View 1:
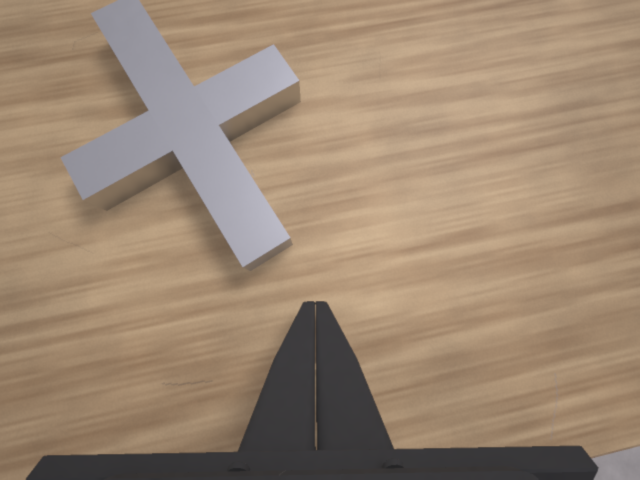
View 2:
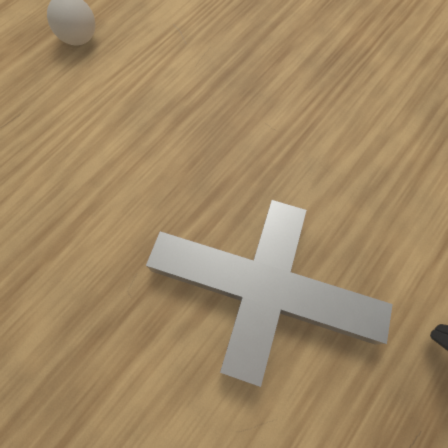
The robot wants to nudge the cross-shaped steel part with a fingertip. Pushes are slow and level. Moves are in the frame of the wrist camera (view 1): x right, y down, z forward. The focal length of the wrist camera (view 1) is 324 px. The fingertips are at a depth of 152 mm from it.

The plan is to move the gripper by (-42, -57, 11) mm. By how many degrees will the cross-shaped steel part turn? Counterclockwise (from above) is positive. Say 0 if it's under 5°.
0
